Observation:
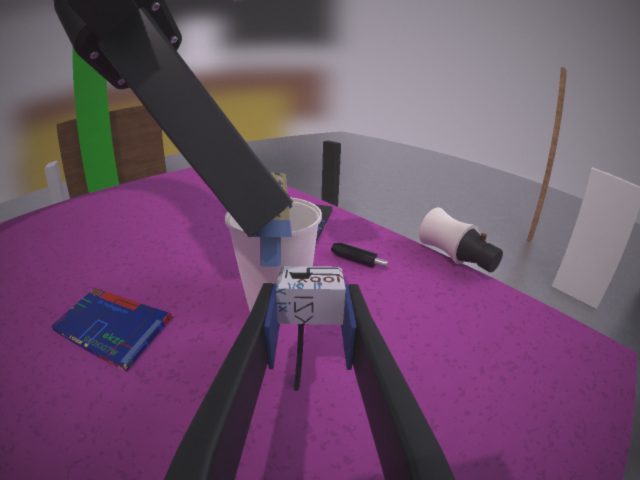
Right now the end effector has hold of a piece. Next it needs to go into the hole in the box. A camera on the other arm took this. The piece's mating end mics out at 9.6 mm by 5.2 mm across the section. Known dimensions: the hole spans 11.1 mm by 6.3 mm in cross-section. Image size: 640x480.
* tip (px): (270, 265)
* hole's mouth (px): (300, 275)
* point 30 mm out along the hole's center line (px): (300, 211)
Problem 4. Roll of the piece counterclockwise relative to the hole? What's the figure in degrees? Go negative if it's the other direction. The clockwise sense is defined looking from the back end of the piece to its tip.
4
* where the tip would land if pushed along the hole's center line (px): (270, 273)
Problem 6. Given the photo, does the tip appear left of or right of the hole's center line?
left
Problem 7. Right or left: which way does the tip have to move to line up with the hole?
right
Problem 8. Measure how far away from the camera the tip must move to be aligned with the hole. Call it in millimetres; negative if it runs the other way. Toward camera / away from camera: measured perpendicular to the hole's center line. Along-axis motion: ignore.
-3
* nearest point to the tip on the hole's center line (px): (300, 267)
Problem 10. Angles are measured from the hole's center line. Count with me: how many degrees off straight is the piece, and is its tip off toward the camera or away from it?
21 degrees, toward the camera.
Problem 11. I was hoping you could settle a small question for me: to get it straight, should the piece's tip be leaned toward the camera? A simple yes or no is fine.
No
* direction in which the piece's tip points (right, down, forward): [0.00, 1.00, 0.02]
